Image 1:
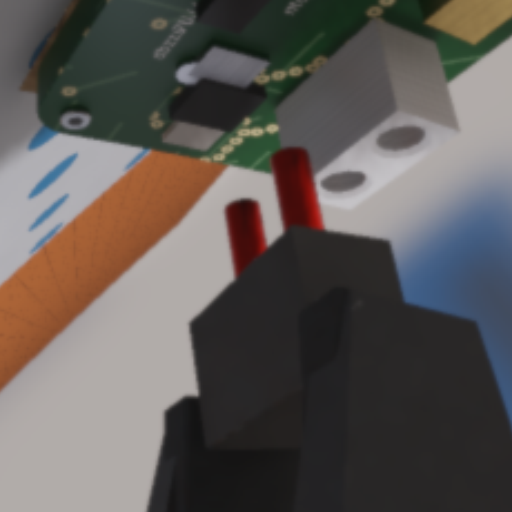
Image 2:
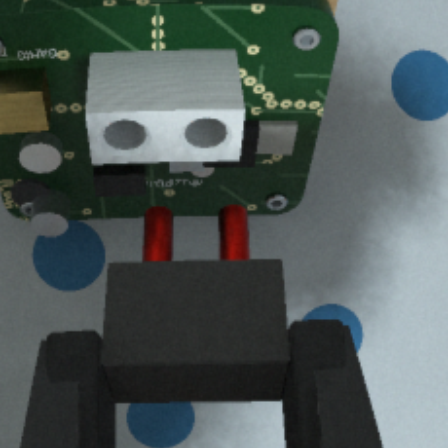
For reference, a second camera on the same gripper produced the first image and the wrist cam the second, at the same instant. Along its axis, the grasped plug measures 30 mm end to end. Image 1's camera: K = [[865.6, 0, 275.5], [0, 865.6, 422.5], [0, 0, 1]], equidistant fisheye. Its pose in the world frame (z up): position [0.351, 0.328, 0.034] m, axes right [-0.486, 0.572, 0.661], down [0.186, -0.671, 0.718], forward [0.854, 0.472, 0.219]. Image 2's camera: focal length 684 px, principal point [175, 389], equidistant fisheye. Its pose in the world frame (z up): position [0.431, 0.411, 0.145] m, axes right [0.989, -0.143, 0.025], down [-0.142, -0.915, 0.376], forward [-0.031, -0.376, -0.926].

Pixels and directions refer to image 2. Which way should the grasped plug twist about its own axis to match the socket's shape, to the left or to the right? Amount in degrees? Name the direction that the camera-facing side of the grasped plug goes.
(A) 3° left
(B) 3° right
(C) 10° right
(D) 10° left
B
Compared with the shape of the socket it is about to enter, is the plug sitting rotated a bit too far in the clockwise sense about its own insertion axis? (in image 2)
No
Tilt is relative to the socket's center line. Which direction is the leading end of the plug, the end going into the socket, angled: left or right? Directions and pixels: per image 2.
right
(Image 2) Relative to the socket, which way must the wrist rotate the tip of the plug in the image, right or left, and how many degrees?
Left, 3 degrees
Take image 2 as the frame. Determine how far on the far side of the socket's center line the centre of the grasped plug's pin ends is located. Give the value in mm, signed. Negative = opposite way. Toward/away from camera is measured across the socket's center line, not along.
15
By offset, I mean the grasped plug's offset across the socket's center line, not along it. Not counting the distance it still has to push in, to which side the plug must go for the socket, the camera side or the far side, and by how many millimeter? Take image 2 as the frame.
To the camera side, 15 mm.
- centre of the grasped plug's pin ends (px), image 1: [264, 183]
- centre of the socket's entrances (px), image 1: [372, 164]
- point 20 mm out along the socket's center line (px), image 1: [400, 304]
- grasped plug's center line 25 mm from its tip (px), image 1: [299, 371]
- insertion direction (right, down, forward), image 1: [-0.14, -0.96, 0.23]
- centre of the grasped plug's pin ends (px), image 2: [195, 214]
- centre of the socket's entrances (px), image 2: [165, 137]
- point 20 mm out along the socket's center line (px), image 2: [169, 243]
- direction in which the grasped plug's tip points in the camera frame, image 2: [0.01, -0.91, 0.42]
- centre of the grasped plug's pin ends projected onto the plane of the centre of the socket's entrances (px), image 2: [194, 198]
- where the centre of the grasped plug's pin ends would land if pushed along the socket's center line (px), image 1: [261, 160]
